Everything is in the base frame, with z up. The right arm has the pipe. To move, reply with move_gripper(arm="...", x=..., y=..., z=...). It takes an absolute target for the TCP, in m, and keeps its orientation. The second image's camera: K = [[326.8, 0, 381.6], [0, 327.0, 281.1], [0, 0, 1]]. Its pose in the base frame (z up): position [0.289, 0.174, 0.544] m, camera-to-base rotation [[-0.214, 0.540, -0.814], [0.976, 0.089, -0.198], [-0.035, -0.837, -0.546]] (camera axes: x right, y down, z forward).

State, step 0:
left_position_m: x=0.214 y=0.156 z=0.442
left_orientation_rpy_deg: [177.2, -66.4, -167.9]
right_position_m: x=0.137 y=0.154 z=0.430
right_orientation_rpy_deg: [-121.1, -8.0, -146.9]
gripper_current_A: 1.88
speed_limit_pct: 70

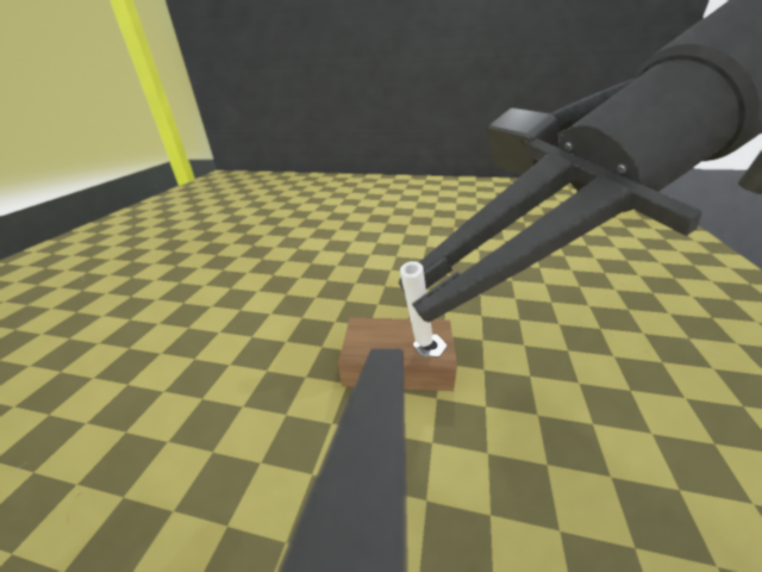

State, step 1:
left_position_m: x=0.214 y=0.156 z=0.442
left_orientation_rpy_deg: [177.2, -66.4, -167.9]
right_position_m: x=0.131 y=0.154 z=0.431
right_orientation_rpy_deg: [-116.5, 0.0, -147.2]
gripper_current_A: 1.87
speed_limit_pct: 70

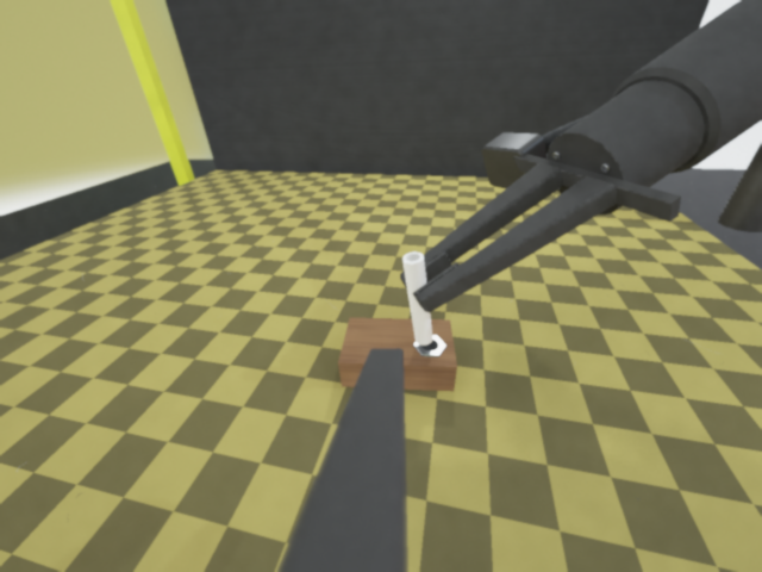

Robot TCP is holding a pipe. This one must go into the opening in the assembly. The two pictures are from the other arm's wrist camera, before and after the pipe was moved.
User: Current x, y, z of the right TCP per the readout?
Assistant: x=0.131 y=0.154 z=0.431
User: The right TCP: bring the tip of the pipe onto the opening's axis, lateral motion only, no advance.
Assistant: move_gripper(arm="right", x=0.131, y=0.158, z=0.431)
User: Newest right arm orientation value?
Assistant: [-116.5, 0.0, -147.2]
